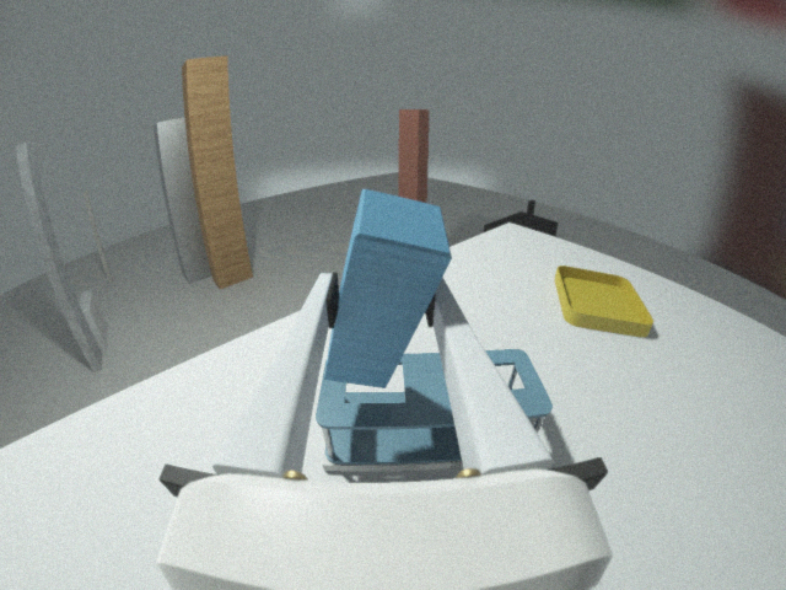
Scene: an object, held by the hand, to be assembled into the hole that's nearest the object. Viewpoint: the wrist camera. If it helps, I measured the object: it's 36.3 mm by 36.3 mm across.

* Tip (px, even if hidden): [356, 359]
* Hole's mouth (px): [375, 381]
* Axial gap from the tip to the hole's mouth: 28.7 mm
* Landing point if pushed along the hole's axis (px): [359, 391]
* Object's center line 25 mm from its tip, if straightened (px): [354, 326]

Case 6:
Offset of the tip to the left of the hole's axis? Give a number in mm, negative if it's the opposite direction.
11.0

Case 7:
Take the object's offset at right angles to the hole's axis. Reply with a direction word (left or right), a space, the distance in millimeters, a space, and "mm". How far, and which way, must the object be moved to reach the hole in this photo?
right 11.0 mm

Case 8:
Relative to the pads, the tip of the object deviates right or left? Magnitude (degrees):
14.2 deg left

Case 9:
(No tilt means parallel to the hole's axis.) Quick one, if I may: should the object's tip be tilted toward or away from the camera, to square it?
Toward

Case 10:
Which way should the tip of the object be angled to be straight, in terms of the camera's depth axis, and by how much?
Toward the camera, 16.5°

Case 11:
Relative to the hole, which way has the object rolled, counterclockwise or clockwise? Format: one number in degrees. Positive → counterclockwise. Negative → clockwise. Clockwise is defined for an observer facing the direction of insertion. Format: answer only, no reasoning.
0.2

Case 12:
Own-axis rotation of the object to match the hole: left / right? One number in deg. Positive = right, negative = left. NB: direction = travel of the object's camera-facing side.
-0.2

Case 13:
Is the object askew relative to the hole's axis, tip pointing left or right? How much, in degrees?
13.1 deg left

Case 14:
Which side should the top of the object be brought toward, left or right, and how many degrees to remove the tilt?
Left, 13.1°

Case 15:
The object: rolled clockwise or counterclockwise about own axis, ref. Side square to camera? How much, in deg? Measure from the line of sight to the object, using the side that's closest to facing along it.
11.4 deg counterclockwise

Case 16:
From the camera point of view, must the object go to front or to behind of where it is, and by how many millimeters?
To behind, 8.4 mm

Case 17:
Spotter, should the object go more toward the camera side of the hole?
No
